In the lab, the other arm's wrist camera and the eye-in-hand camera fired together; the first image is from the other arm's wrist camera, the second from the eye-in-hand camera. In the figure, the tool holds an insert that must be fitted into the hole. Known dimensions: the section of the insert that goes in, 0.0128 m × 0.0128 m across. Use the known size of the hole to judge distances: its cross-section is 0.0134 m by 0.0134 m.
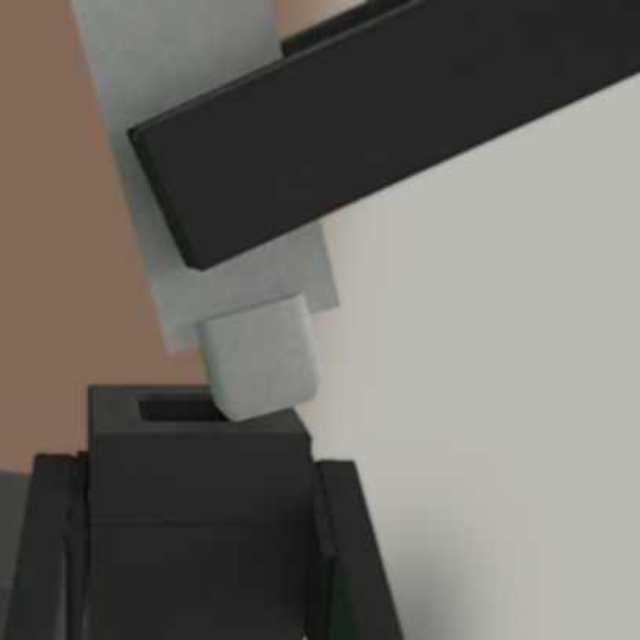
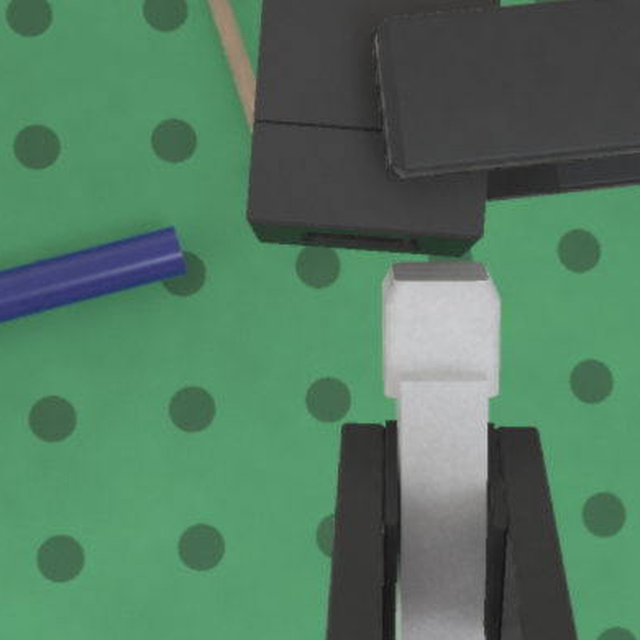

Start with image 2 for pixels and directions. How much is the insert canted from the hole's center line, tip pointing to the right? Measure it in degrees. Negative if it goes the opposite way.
-4

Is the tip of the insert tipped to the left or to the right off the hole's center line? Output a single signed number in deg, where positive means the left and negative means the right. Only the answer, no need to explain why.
4

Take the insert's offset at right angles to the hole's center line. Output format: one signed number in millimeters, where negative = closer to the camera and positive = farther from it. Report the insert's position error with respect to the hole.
-8.0

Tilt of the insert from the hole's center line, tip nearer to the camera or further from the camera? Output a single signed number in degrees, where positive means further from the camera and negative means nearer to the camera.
-16

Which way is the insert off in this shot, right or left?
It's off to the right.

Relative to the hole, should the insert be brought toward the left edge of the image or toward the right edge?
It should be brought toward the left edge.
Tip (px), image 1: (268, 396)
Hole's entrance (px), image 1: (192, 407)
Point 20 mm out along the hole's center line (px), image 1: (195, 248)
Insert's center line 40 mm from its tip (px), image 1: (184, 68)
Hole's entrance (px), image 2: (362, 241)
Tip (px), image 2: (440, 271)
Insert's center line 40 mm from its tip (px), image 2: (438, 598)
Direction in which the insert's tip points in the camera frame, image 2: [-0.01, -0.97, -0.26]
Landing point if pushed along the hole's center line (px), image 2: (442, 240)
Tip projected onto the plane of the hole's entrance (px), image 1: (267, 424)
